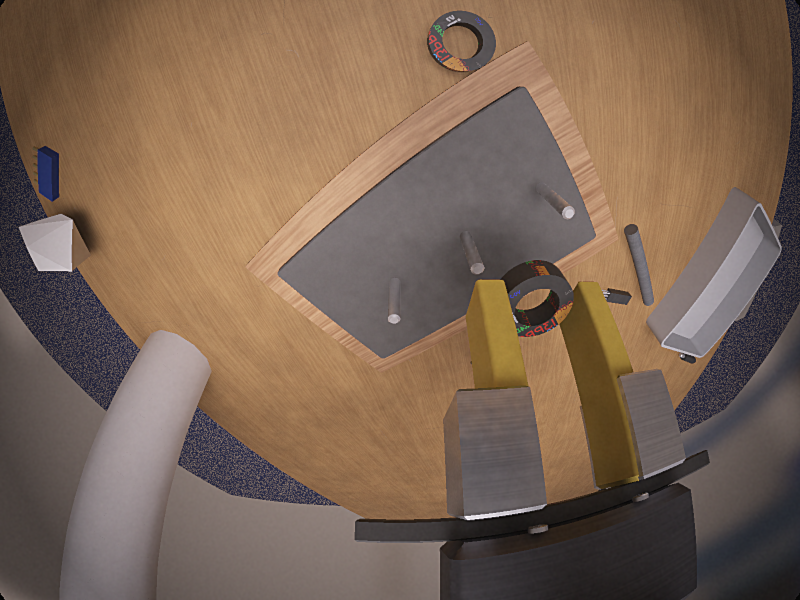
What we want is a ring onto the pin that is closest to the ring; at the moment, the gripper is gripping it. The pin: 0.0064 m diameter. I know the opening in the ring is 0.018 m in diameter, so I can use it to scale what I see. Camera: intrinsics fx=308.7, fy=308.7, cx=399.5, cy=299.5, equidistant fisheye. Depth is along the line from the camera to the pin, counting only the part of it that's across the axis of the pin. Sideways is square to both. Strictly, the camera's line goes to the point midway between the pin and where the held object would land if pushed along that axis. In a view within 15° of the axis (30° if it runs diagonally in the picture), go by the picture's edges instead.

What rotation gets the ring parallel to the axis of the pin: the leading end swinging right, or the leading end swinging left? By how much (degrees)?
0 deg
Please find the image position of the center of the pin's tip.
[478, 270]
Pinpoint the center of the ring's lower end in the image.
[529, 292]
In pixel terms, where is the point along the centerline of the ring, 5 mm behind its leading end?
[533, 300]
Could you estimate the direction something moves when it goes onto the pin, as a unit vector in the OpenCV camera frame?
[0.00, -0.63, 0.77]
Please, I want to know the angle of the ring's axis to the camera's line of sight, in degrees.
44
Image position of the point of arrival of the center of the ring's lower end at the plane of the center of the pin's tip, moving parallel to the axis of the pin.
[511, 258]
